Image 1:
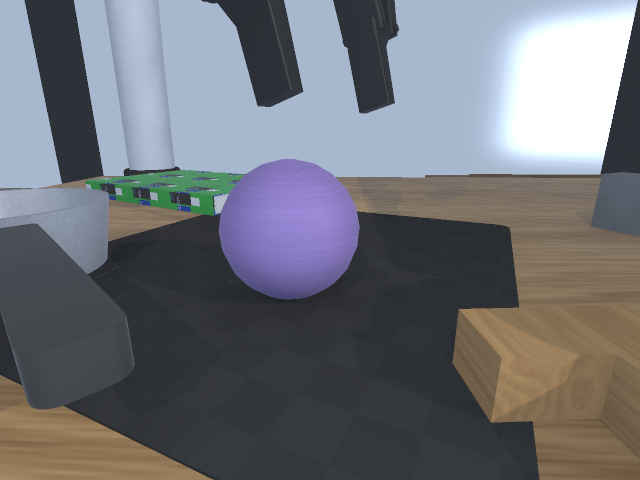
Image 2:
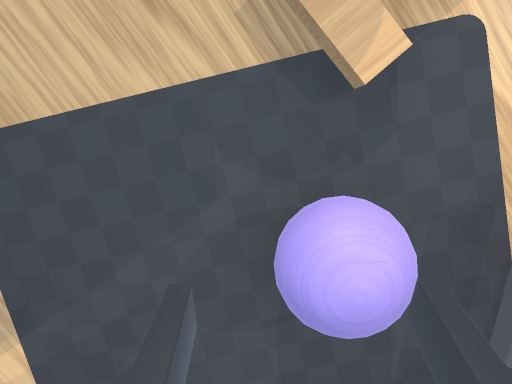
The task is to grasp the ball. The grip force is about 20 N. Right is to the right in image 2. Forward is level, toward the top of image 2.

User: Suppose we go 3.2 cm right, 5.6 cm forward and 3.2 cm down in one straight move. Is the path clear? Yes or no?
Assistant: Yes
